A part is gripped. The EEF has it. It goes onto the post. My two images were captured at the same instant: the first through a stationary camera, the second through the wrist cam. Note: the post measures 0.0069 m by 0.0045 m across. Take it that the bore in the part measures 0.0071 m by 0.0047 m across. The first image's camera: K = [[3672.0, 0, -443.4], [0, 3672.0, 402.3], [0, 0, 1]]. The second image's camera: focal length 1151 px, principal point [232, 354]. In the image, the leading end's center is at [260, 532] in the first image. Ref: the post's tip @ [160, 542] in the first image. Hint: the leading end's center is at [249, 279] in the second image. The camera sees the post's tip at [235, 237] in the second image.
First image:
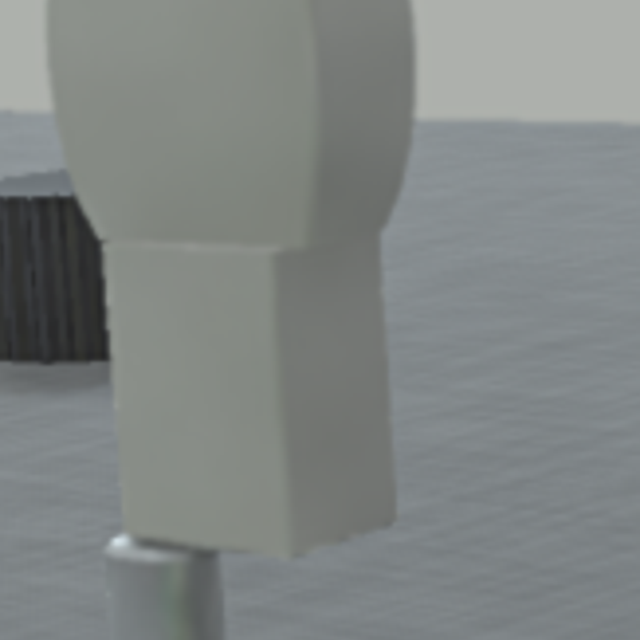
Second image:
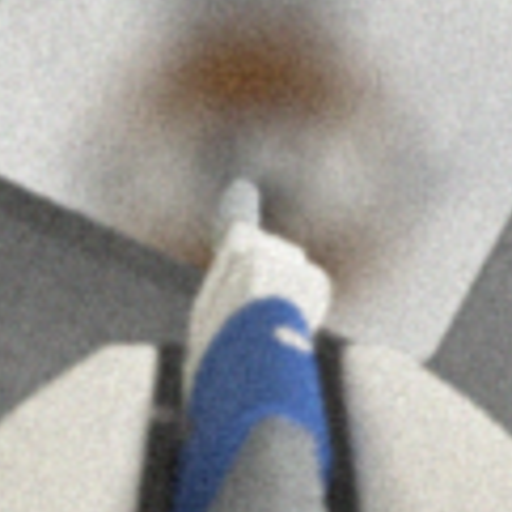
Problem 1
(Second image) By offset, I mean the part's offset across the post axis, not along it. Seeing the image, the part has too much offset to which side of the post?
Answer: The right

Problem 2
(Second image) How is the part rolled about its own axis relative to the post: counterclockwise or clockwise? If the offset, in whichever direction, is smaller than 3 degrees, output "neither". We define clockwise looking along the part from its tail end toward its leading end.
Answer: neither

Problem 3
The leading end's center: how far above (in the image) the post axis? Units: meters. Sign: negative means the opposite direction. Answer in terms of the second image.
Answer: -0.0052

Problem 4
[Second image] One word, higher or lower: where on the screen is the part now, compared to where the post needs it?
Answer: lower

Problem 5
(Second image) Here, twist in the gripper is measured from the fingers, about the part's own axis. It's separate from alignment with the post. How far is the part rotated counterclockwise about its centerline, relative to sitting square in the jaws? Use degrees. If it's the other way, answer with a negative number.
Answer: -26

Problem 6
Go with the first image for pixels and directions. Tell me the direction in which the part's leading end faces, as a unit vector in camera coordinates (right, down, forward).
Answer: [0.10, 0.98, 0.17]

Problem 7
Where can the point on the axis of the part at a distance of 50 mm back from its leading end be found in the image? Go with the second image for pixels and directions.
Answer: [248, 430]

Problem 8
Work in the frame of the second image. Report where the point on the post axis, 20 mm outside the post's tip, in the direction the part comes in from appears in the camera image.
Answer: [233, 277]

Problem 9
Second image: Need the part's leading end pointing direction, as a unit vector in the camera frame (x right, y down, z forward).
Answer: [0.02, -0.30, 0.95]

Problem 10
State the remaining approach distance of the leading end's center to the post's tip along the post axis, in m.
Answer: 0.0002 m

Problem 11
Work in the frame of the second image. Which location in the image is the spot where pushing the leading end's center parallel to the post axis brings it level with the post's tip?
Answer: [249, 279]

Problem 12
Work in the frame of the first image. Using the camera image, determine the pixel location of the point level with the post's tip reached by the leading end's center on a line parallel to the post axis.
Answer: [260, 534]

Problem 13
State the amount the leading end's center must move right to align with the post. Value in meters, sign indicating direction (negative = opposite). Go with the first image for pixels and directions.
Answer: -0.0054

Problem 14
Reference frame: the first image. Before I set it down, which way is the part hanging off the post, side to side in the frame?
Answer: Right
